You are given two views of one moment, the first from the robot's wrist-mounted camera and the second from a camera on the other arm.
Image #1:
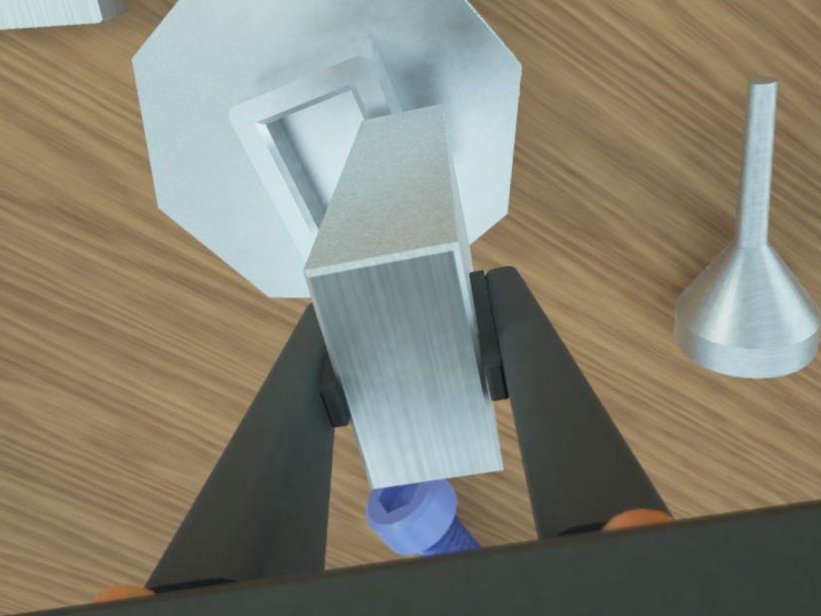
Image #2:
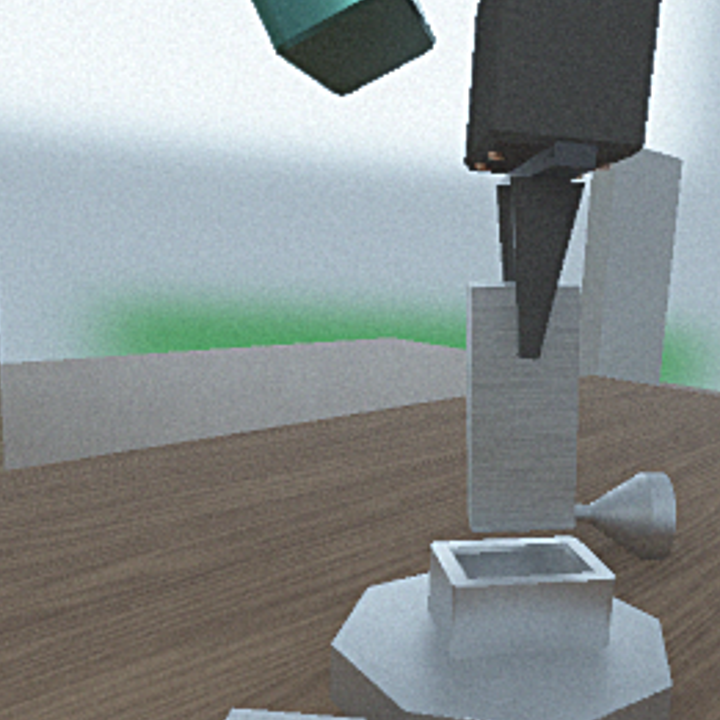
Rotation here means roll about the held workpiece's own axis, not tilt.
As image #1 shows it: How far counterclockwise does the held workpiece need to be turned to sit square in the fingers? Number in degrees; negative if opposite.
0
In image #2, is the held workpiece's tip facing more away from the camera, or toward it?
away
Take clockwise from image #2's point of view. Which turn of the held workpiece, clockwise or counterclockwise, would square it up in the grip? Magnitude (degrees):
0°
